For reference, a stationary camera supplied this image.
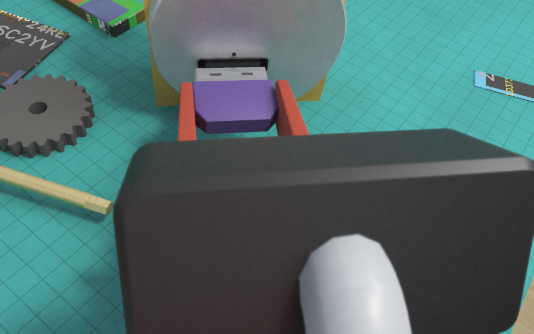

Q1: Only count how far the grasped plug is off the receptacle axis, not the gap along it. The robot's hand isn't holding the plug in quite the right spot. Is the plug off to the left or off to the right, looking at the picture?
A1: It's off to the left.
